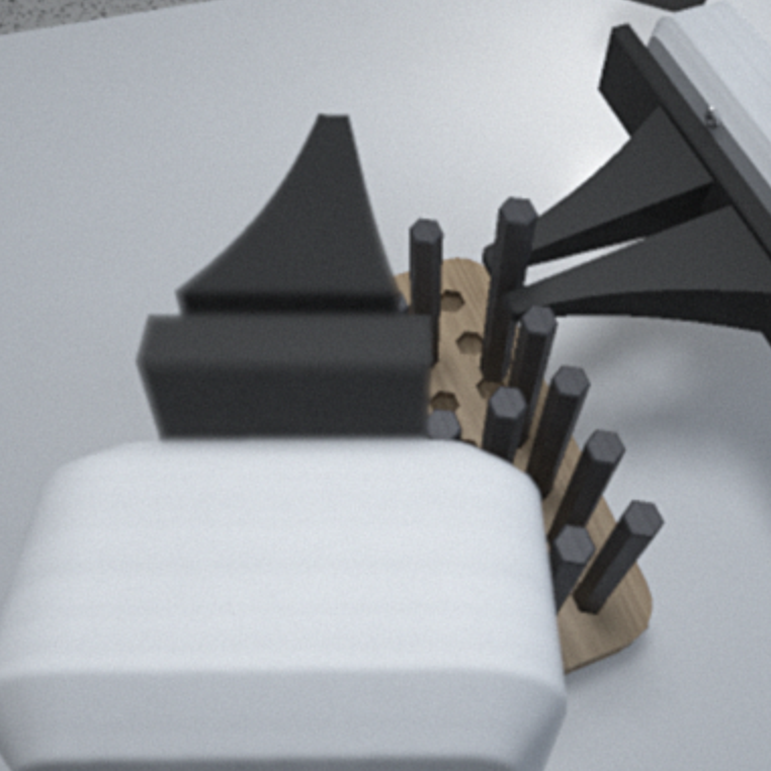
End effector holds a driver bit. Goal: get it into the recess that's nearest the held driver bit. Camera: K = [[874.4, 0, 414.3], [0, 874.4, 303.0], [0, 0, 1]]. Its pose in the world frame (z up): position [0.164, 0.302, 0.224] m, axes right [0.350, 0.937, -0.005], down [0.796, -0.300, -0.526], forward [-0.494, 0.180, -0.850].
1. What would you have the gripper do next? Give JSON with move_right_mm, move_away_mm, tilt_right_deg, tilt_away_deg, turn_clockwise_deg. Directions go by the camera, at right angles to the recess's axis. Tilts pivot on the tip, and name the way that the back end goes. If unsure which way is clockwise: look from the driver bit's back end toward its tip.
{"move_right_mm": 0.0, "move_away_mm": -0.1, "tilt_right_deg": 0, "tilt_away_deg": 0, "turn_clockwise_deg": 0}
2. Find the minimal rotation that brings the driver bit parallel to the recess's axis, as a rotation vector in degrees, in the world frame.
[0, 0, 0]
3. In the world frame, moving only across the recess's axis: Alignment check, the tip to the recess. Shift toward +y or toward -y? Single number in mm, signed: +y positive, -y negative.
0.0
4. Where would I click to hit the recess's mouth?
(491, 387)
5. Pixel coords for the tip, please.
(493, 371)
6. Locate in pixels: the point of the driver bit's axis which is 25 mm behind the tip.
(500, 327)
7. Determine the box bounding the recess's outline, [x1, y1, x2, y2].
[476, 374, 506, 401]
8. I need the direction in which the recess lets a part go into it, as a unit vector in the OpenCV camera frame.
[0.00, 0.53, 0.85]
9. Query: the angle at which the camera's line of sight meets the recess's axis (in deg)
27
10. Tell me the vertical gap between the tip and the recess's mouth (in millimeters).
9.9
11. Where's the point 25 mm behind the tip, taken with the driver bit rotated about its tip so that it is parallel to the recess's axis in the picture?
(500, 327)
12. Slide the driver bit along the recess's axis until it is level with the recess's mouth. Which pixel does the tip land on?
(491, 387)
